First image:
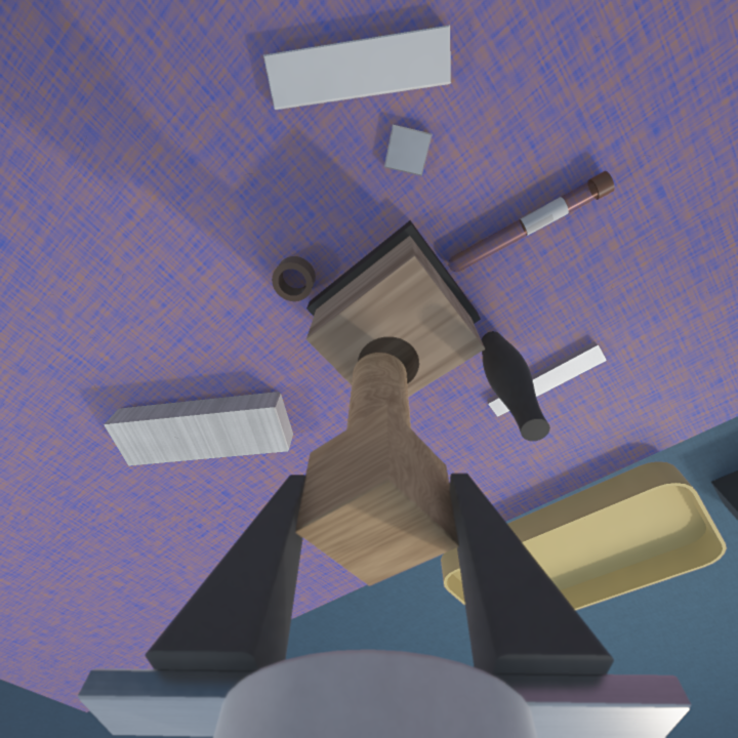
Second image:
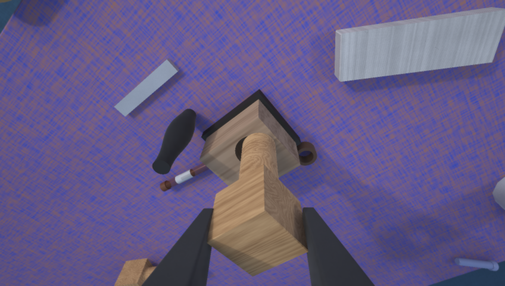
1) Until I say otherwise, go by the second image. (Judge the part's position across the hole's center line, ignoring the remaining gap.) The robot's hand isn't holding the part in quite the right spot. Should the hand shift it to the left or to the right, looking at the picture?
It should shift it to the left.
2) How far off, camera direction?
6.1 mm too close to the camera.
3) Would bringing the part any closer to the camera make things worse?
Yes
